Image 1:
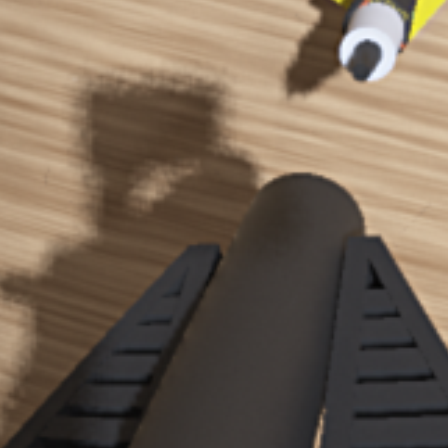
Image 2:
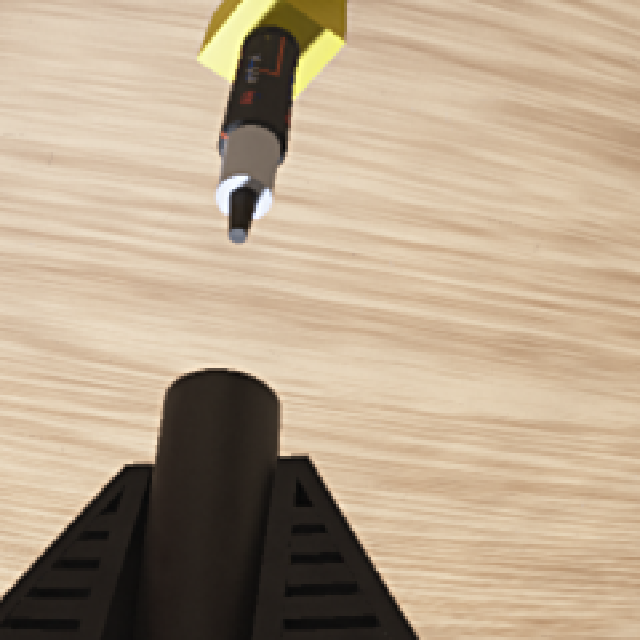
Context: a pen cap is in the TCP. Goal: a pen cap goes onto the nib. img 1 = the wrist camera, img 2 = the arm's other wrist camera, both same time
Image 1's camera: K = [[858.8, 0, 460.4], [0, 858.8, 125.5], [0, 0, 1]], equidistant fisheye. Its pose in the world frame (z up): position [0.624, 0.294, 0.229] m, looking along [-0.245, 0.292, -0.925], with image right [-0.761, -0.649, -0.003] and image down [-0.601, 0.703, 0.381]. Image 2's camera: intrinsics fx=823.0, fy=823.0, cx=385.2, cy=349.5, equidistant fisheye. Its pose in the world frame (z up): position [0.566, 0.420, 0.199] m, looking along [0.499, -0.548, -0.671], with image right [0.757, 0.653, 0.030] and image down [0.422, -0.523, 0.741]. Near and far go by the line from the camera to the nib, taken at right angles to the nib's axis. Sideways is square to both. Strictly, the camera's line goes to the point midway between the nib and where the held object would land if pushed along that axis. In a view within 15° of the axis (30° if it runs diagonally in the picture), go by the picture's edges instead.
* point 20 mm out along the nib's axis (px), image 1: (345, 117)
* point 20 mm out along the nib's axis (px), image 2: (224, 322)
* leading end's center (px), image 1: (306, 225)
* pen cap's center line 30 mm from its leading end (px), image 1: (252, 373)
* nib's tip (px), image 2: (237, 236)

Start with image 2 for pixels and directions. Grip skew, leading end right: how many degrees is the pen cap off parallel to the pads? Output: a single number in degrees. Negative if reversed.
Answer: -1
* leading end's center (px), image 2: (222, 405)
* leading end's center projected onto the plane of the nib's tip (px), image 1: (346, 108)
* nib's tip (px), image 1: (361, 73)

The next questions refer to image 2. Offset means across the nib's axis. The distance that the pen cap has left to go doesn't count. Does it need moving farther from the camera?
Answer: Yes.

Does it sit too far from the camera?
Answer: No.
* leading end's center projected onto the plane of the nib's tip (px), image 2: (249, 206)
